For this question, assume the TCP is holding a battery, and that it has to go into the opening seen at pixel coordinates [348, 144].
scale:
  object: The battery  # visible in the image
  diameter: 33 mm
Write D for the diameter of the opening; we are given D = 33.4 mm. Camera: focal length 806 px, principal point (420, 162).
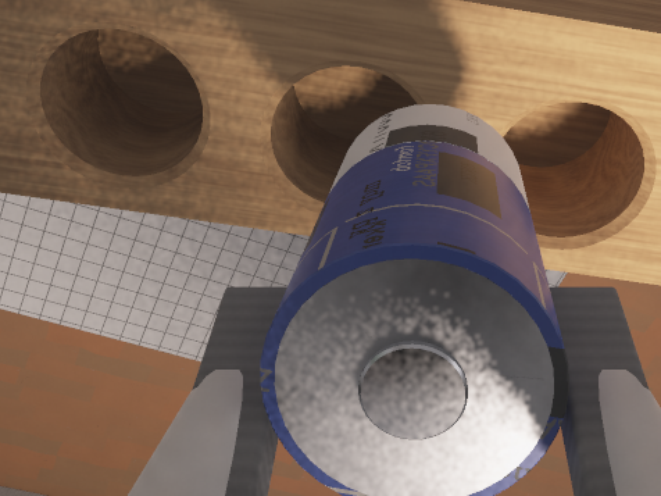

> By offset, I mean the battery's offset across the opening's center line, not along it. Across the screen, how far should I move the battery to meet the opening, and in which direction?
16 mm to the left
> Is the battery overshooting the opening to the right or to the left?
right
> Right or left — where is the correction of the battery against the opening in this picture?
Left
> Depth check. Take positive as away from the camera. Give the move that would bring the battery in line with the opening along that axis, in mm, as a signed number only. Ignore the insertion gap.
+5
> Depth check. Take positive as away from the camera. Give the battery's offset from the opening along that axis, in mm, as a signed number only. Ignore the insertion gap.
-5
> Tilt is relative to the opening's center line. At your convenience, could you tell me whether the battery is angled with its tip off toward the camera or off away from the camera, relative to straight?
Away
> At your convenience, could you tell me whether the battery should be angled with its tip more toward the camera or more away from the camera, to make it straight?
Toward
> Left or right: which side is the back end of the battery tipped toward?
Left
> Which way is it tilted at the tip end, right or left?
right
